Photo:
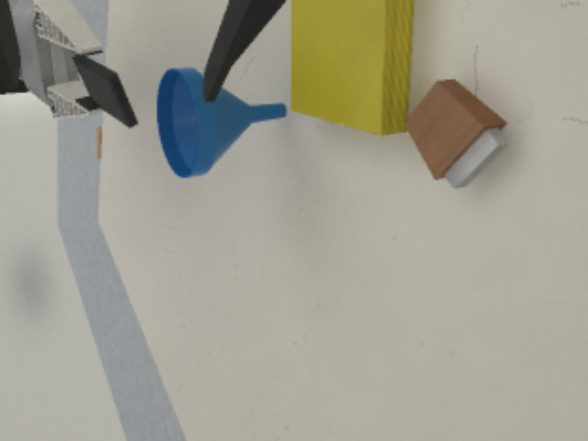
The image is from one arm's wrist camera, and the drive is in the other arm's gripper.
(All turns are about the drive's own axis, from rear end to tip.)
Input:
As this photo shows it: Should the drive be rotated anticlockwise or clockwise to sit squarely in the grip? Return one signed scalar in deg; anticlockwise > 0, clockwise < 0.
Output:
-17
